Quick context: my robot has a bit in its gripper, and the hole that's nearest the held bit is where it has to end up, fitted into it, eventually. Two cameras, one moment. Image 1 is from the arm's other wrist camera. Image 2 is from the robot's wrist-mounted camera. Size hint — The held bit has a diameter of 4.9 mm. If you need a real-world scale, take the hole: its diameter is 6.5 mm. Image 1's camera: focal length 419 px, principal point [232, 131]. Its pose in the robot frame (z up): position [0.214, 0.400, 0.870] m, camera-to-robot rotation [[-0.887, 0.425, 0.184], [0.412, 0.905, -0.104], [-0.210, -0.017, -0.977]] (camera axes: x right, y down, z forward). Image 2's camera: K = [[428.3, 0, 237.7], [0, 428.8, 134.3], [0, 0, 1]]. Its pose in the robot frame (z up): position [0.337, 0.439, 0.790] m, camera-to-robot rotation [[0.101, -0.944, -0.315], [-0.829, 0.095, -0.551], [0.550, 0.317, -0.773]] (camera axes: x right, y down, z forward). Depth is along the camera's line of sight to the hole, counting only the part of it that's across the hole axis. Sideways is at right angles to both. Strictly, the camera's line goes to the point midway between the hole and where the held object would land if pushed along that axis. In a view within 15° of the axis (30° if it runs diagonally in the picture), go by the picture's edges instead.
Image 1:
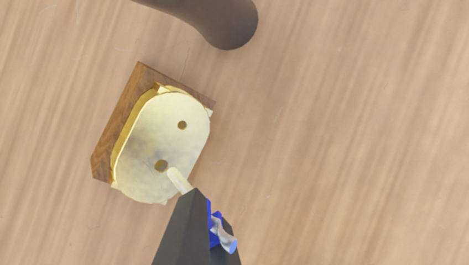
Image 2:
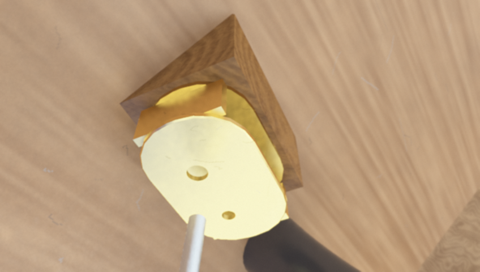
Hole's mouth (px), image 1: [161, 166]
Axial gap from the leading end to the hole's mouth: 14.5 mm

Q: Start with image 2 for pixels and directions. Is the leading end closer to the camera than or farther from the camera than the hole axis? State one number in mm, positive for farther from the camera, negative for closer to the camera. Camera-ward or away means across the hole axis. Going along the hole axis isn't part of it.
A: 2.6

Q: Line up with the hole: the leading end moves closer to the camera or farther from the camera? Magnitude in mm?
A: 2.6 mm closer
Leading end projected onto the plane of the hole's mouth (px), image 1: [164, 160]
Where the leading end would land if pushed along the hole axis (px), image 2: [201, 179]

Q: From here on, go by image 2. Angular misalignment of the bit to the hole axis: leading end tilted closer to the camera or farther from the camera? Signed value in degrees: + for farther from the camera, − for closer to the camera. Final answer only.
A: -3

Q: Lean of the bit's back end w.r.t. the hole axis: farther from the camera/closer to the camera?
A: Farther
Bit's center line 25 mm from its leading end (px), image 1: [192, 196]
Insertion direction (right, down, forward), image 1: [-0.36, -0.27, 0.89]

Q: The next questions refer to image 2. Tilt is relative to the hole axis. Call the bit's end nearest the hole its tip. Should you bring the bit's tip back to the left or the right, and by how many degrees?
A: The left, 3°

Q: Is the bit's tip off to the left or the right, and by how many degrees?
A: The right, 3°
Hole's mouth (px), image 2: [197, 173]
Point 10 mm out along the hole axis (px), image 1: [166, 174]
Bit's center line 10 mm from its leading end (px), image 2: [192, 250]

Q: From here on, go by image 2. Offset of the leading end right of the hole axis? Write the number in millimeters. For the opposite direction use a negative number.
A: 1.3
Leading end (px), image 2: [197, 218]
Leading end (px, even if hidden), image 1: [172, 172]
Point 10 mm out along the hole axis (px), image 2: [194, 199]

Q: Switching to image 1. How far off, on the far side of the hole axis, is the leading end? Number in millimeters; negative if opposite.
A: -1.4

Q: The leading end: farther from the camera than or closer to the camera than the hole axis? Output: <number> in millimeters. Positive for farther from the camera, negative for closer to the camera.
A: -1.4
